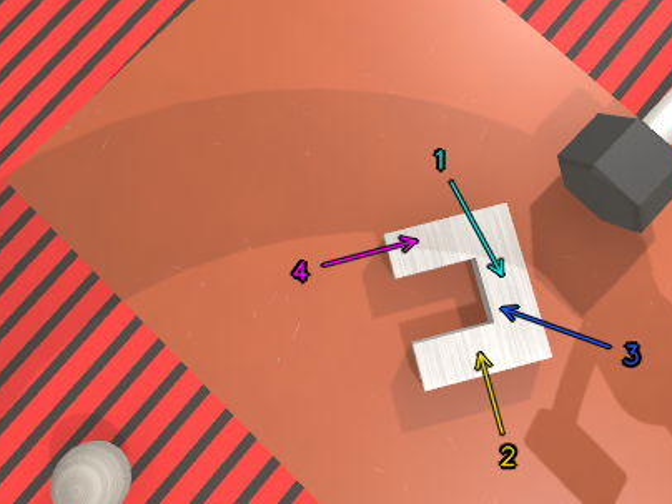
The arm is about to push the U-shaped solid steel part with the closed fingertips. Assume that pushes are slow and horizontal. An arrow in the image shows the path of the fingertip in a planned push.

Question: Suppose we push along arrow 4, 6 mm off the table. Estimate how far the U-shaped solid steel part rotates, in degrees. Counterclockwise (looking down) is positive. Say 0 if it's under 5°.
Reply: -16
